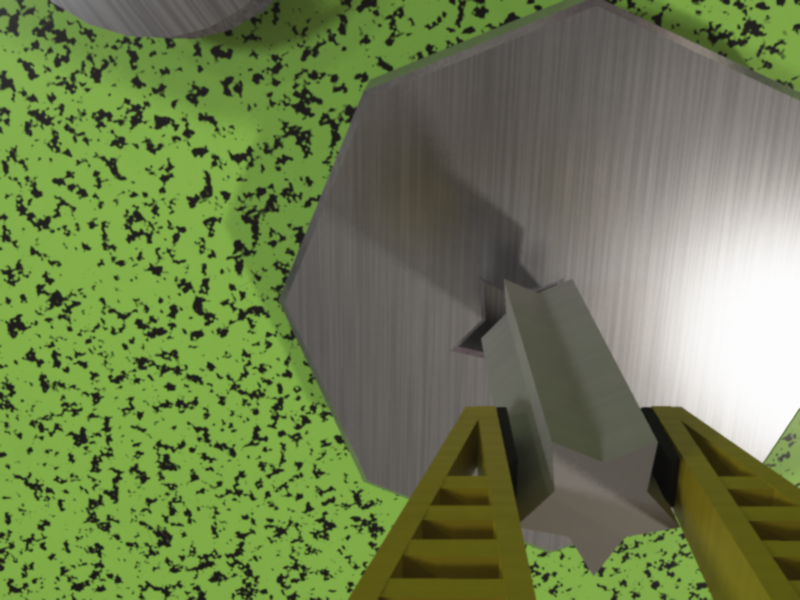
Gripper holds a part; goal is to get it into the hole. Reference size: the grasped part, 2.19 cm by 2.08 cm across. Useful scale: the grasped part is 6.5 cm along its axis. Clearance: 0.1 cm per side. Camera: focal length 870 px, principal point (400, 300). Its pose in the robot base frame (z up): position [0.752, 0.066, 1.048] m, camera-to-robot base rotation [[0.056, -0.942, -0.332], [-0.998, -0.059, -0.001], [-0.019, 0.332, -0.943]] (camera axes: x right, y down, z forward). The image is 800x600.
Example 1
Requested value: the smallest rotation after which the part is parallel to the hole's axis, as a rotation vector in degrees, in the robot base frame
[0, 1, 0]
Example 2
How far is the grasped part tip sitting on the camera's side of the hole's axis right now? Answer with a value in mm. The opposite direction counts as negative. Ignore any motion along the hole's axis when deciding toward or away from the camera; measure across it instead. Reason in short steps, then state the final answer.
Leading end at (535, 322), hole at (517, 331)
Gap along the axis ≈ 14.1 mm
Pushed straight in, it lands at (527, 299)
Its miss has a component of 28.1 px nearer to the camera
Scale that way ≈ 4.27 px/mm
Offset = 28.1 / 4.27 = 6.6 mm
Final answer: +6.6
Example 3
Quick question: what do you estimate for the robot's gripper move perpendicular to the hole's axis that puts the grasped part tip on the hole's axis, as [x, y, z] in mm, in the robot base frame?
[-7.7, 1.3, 0.0]
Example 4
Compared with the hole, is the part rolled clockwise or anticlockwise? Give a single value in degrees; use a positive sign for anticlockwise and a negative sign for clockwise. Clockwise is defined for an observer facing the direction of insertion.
+1
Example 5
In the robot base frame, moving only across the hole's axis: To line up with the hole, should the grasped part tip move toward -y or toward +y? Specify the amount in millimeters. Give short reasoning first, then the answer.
Move to the right ≈ -4.2 mm, along [0.39, -0.92, 0.00]
Move further from the camera ≈ 6.6 mm, along [-0.92, -0.39, 0.00]
y: -4.2 × -0.92 + 6.6 × -0.39 = 1.3 mm
Final answer: +y, 1.3 mm
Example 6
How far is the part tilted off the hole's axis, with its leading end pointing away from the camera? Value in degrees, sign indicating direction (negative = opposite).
-1
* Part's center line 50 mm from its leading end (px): (579, 447)
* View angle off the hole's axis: 22 deg
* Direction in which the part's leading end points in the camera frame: [0.02, -0.34, 0.94]
